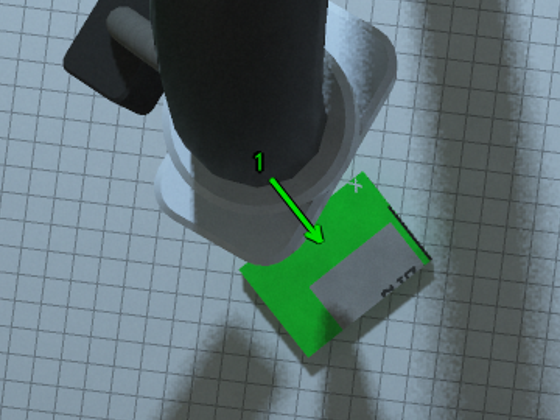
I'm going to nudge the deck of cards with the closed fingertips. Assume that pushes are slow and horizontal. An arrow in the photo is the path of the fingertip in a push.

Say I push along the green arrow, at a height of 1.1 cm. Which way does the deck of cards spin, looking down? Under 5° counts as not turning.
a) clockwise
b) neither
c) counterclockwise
b

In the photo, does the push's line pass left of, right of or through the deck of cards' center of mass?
Through it

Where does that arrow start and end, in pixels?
From [272, 180] to [319, 240]
